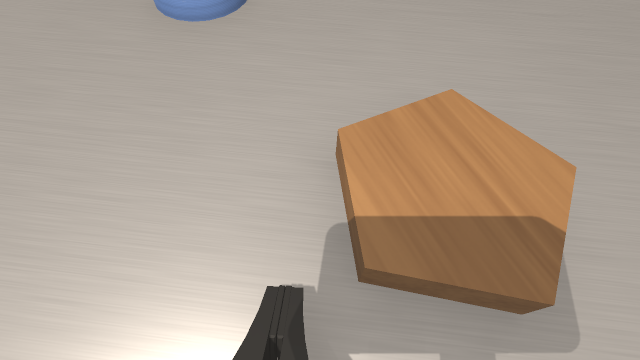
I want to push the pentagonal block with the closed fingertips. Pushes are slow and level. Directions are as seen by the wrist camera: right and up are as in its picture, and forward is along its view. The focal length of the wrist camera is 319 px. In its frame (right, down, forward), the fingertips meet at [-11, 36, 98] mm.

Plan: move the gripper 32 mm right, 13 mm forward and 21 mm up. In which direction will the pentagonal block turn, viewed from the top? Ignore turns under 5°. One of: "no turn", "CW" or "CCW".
no turn
